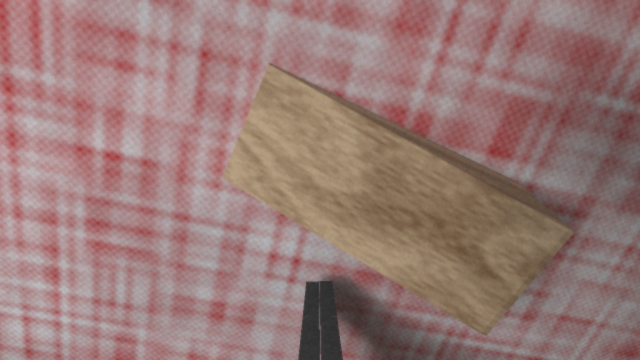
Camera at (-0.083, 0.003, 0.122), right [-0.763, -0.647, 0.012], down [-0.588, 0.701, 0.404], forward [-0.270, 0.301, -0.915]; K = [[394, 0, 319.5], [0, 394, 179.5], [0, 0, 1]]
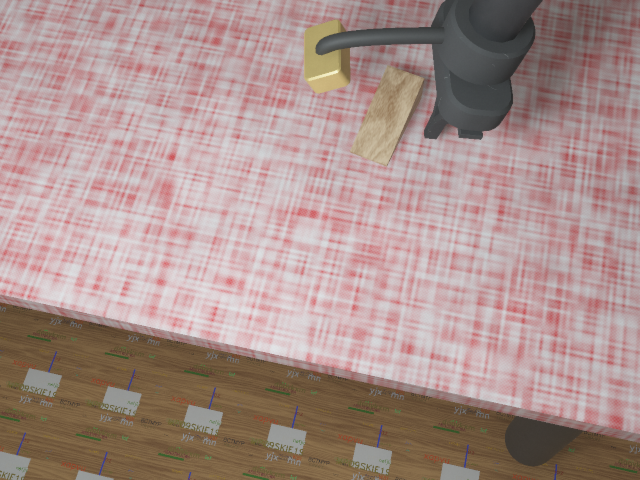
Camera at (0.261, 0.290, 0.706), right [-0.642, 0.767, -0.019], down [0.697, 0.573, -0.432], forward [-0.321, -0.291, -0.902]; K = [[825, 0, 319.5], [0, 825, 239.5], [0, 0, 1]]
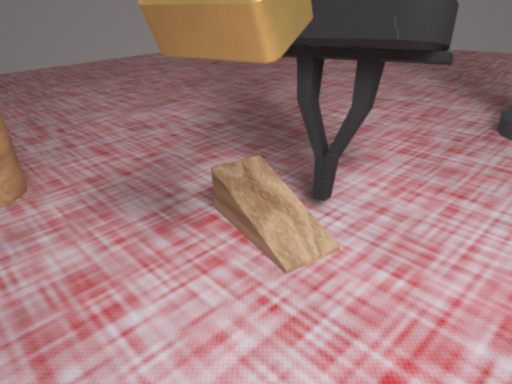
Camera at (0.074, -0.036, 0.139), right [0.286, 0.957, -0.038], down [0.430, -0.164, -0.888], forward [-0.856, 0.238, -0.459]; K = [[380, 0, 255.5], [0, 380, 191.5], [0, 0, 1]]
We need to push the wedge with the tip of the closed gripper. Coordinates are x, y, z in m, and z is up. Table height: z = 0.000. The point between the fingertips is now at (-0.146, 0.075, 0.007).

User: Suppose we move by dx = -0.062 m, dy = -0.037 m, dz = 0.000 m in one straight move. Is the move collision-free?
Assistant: Yes
